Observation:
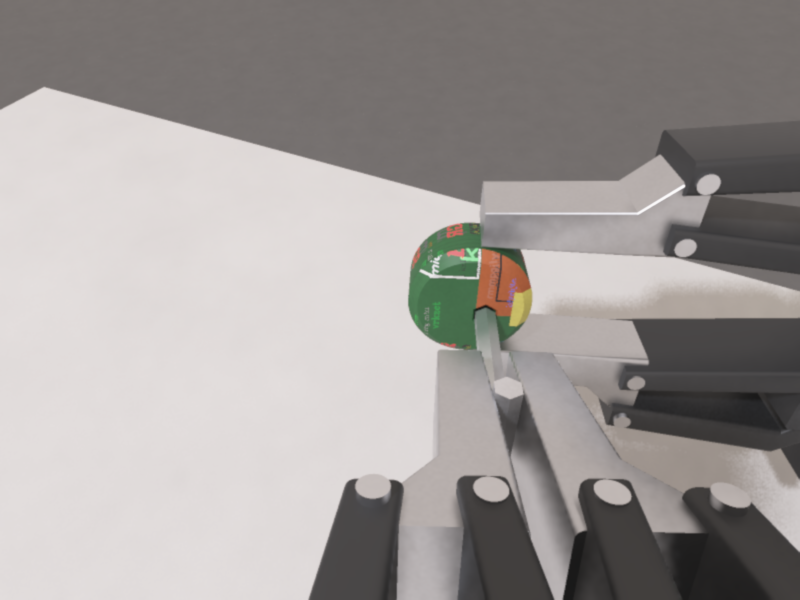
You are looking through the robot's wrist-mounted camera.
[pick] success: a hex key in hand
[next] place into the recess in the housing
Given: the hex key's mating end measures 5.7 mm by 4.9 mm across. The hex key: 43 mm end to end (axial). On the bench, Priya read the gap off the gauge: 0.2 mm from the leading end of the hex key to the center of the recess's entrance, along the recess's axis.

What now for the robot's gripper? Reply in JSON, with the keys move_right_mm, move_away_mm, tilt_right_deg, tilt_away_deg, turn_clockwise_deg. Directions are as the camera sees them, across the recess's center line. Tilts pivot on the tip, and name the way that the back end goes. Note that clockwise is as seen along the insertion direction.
{"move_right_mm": 0.0, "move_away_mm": 0.0, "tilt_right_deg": 0, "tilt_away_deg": 0, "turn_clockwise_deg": 0}
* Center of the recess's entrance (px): (484, 315)
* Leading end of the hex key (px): (484, 315)
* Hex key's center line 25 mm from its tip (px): (492, 385)
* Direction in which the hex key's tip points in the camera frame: [0.06, -0.57, 0.82]
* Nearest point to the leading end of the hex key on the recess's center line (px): (484, 316)
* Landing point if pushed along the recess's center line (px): (484, 315)
